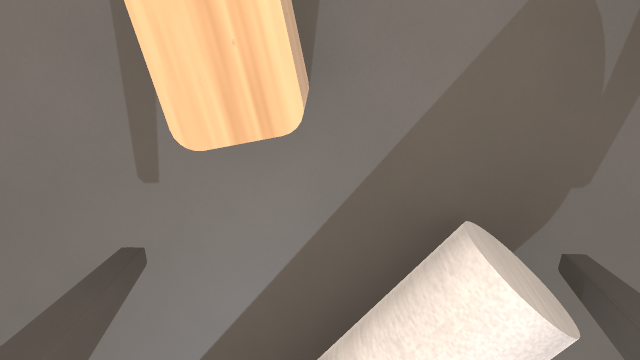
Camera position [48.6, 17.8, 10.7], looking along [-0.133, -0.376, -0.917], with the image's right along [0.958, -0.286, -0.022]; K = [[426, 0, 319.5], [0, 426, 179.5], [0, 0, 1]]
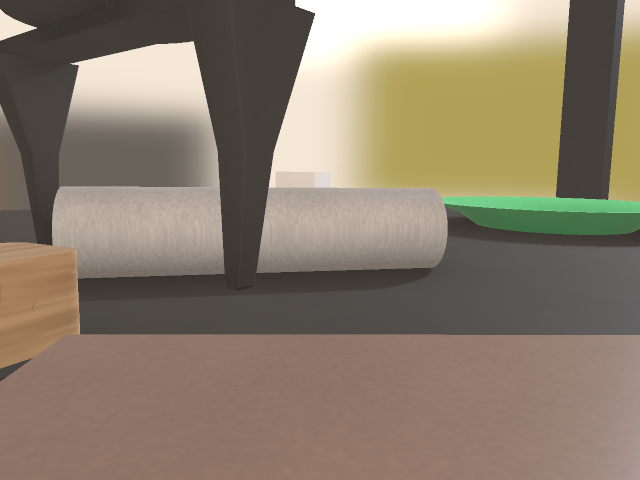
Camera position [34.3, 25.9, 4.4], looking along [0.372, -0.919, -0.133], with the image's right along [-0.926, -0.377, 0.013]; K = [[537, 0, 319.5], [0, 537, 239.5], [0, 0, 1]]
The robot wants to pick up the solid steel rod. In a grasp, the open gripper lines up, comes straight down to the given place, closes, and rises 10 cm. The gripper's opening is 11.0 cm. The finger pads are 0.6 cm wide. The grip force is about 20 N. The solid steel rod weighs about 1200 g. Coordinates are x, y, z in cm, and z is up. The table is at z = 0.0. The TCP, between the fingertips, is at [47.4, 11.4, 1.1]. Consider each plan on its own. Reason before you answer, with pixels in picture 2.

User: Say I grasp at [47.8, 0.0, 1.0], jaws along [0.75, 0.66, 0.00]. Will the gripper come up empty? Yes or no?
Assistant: Open fingertips: [163, 234] and [361, 228]
Their height above the table: 1.0 cm
Way in: clear.
Between the pads: nothing. They close 3.7 cm to the side of it.
Answer: Yes

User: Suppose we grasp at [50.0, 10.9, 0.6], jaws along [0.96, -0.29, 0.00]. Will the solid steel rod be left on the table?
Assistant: Open fingertips: [18, 252] and [169, 290]
Their height above the table: 0.6 cm
Way in: clear.
The fingers overlap it by 3.0 cm from their tips.
They meet a corner or a slope.
That's too steep for friction to hold.
Answer: Yes
